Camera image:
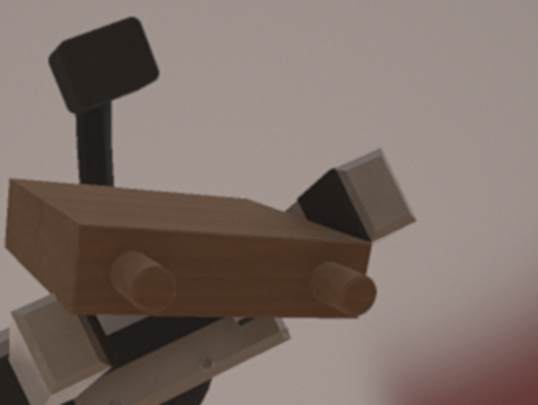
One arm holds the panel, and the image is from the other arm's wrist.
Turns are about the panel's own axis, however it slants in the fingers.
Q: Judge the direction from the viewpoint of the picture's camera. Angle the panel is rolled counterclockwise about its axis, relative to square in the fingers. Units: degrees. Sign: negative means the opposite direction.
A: -26
